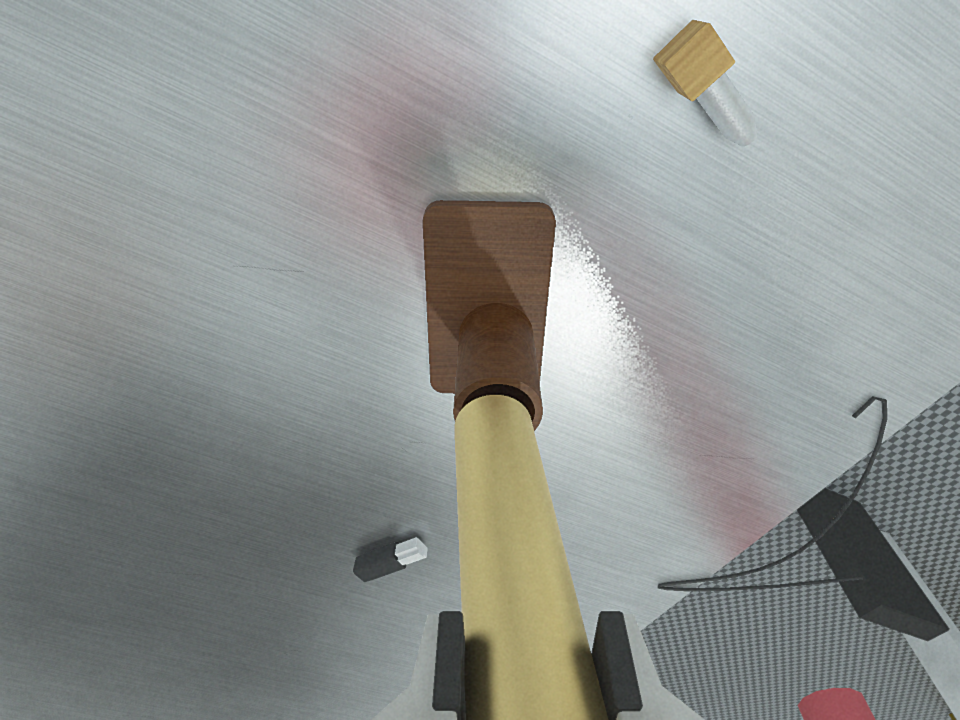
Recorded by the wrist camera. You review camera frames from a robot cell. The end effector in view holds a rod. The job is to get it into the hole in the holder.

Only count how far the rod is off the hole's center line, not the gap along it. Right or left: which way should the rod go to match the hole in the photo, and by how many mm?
Right, 2 mm
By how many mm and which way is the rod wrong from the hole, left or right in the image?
2 mm left
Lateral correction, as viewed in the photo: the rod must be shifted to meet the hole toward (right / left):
Right
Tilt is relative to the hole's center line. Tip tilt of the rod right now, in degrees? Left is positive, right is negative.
+5°
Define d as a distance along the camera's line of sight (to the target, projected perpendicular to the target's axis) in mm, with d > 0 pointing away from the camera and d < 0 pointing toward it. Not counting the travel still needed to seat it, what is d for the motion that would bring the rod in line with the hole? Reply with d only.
4
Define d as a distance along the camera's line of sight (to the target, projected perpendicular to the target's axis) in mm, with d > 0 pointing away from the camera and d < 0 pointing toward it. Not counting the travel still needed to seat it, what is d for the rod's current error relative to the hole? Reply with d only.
-4
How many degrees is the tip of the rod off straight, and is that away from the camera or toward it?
7°, away from the camera
